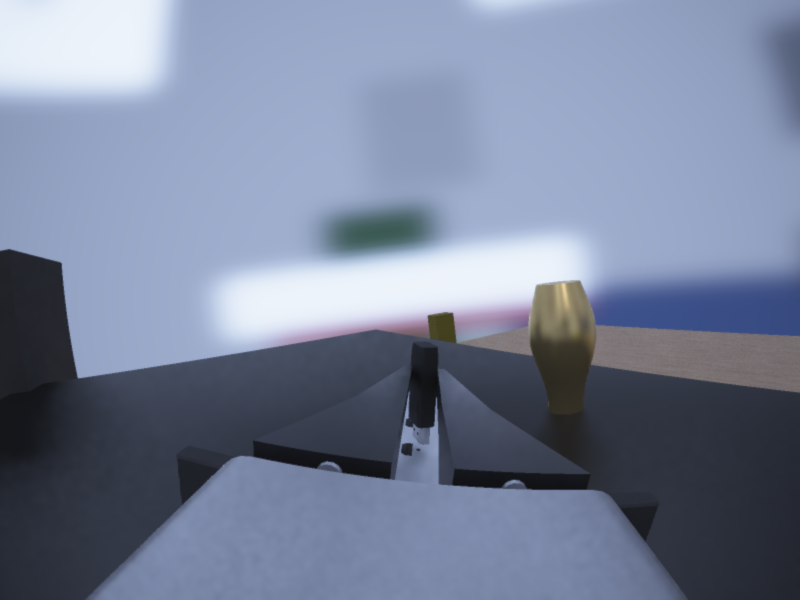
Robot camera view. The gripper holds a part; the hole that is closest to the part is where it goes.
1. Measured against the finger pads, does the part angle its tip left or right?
Right

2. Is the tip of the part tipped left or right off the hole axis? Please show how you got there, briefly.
Tip at (420, 439)
30 mm back along its center line: (423, 379)
If it were straight, that would be at (426, 380)
The difference has a component of 3.5 px left
At about 2.15 px/mm, that's 3.5 / 2.15 = 1.6 mm
Its tail end leans asin(1.6 / 30) = 3° that way, so its tip points right
Final answer: Right

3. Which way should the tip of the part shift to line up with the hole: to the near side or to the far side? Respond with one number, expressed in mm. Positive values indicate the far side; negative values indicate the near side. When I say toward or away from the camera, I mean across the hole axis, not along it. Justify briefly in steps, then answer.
Tip at (420, 439), hole at (406, 448)
Gap along the axis ≈ 3.8 mm
Pushed straight in, it lands at (419, 446)
Its miss has a component of 3.9 px to the far side
Scale that way ≈ 0.83 px/mm
Offset = 3.9 / 0.83 = 4.7 mm
Final answer: -4.7

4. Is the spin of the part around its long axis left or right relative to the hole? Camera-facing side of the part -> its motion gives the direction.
Right

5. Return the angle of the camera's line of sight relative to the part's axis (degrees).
67 deg

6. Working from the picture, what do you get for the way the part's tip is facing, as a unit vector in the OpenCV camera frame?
[-0.04, 1.00, 0.07]
